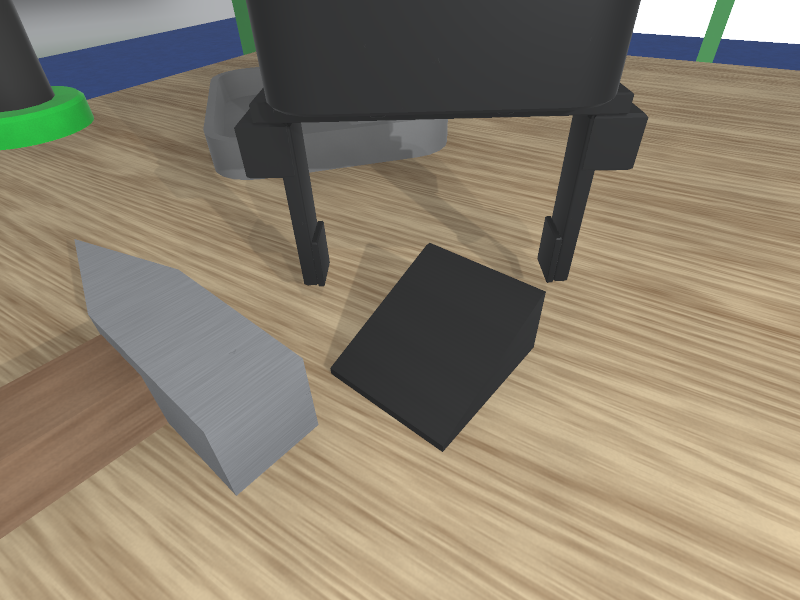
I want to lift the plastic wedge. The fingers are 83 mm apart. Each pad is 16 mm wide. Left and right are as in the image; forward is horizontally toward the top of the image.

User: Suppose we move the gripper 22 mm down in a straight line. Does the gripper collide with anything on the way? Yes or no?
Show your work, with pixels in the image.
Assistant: Path of the gripper's tip: (433, 272) to (432, 314)
Height above the table: 11 mm to -10 mm
After 12 mm, a finger hits the table at (537, 282).
Answer: Yes
